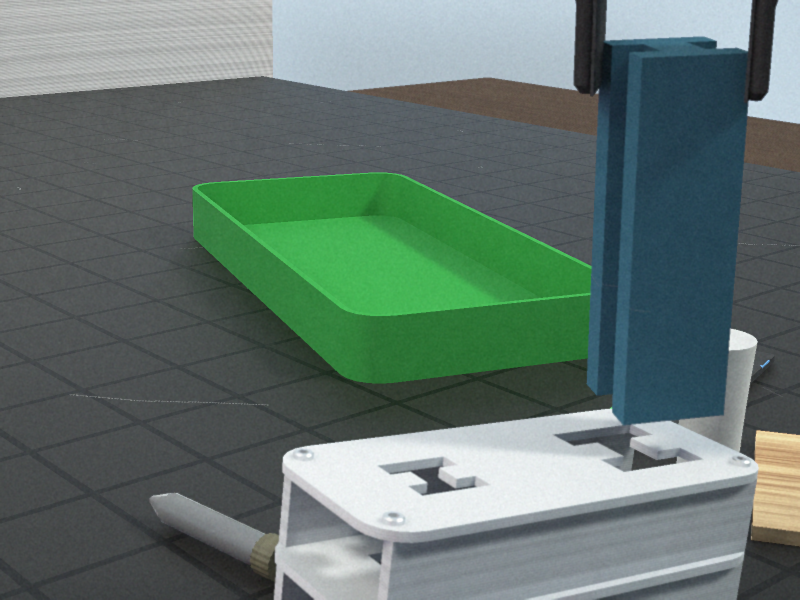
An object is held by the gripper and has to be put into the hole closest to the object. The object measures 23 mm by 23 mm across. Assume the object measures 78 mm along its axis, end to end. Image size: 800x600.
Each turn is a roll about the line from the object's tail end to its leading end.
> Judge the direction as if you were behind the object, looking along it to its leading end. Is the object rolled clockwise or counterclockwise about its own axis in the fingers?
Counterclockwise
